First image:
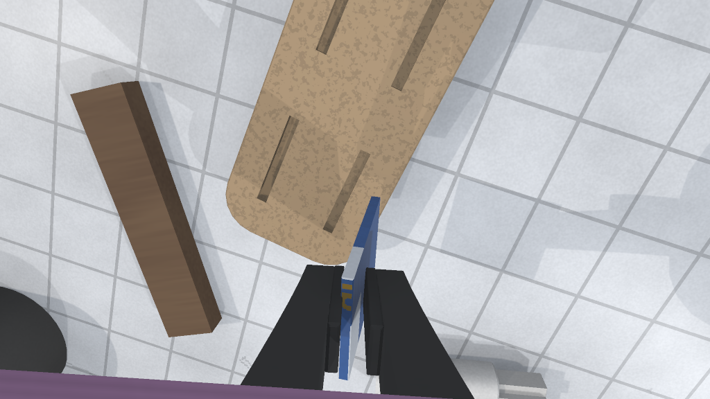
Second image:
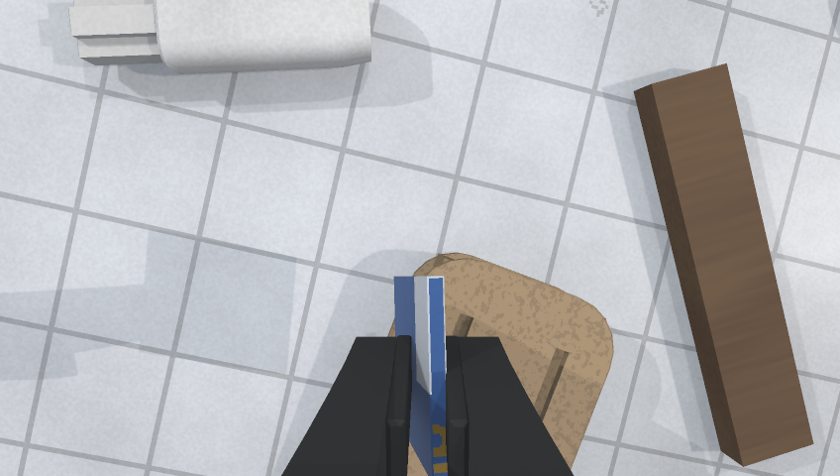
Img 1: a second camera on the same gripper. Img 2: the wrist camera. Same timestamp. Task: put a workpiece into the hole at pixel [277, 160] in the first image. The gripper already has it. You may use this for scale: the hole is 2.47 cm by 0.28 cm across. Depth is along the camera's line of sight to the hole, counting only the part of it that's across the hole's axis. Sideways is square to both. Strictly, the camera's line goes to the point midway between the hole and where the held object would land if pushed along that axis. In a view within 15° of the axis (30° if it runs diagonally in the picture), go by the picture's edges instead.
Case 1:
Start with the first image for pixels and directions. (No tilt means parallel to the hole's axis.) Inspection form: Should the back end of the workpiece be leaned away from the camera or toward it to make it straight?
The back end should be leaned 8.4° toward the camera.

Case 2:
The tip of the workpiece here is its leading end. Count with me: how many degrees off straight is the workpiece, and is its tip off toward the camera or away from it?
8.4 degrees, toward the camera.

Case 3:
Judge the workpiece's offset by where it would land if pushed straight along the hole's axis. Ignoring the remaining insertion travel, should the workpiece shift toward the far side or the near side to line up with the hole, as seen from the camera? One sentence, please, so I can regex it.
It should shift toward the near side.

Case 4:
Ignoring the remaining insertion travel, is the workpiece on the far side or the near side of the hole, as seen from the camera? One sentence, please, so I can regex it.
It is on the far side.

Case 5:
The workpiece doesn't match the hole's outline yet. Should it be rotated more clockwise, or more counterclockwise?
It should be rotated more clockwise.

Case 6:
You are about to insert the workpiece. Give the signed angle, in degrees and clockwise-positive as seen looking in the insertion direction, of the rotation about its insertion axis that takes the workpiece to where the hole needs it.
+21.3°

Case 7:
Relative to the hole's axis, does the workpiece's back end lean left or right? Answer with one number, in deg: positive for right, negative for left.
-1.3

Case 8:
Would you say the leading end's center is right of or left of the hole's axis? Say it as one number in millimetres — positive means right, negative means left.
31

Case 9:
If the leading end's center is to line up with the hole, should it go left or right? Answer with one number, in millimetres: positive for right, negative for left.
-31
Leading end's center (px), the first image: [372, 240]
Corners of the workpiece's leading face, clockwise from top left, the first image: [371, 195], [380, 196], [374, 279], [366, 278]
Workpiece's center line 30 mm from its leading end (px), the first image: [347, 325]
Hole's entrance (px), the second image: [539, 410]
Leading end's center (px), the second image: [401, 346]
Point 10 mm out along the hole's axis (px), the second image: [555, 429]
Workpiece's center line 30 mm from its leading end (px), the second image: [435, 375]
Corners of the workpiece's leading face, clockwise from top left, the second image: [393, 276], [405, 276], [409, 418], [396, 418]
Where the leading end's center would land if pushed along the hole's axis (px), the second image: [398, 334]
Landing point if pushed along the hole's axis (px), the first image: [375, 225]

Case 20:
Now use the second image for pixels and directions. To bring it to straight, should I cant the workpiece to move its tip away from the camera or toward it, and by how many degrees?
Tip toward the camera, 3.8°
